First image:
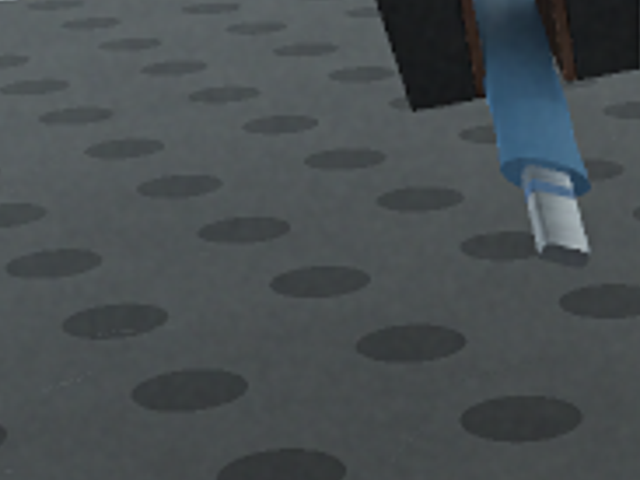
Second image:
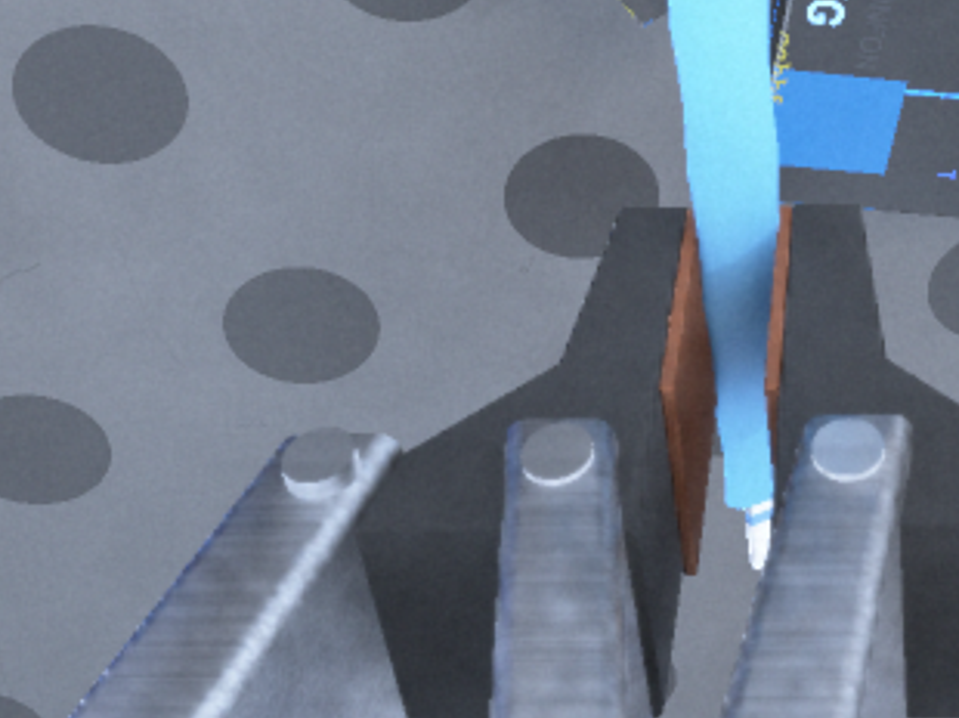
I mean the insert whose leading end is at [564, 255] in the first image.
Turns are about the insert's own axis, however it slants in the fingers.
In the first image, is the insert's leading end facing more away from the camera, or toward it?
Toward
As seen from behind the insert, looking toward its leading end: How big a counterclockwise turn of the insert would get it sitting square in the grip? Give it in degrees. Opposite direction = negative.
-26
